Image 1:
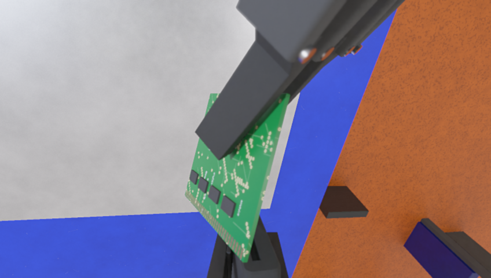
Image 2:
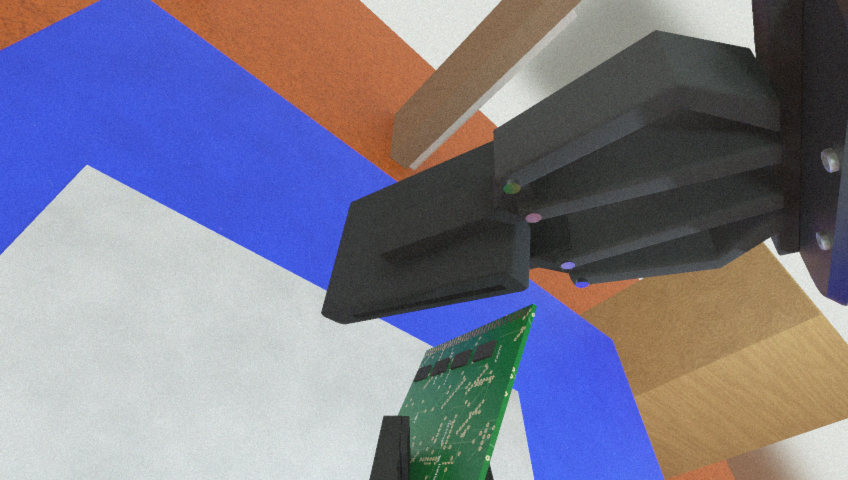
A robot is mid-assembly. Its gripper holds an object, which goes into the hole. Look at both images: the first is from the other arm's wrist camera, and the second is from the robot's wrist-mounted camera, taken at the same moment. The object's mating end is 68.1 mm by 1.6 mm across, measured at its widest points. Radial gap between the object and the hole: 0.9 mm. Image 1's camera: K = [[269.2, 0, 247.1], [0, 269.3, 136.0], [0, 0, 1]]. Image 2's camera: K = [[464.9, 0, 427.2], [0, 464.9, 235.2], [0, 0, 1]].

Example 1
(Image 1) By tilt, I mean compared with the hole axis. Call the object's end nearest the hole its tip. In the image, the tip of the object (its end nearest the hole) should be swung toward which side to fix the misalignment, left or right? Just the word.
right
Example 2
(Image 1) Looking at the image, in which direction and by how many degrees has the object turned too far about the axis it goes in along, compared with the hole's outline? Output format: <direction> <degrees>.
counterclockwise 21
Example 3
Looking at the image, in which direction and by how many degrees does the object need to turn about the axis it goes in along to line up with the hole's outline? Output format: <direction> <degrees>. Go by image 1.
clockwise 21
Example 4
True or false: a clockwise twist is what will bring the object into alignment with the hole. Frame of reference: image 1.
True
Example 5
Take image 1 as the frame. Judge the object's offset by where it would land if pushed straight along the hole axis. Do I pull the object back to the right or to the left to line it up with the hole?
right
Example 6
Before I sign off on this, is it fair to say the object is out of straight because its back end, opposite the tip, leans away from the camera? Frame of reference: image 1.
Yes
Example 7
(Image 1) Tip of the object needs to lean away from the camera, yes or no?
Yes
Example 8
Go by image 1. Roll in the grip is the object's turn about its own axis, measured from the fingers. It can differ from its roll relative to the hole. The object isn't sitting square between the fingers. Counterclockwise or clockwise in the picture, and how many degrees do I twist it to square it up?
Counterclockwise, 31°
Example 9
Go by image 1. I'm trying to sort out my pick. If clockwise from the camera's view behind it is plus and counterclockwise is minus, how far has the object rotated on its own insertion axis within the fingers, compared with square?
31°
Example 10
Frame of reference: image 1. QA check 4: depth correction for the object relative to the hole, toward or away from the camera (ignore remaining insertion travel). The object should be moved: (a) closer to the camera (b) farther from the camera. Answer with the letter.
b
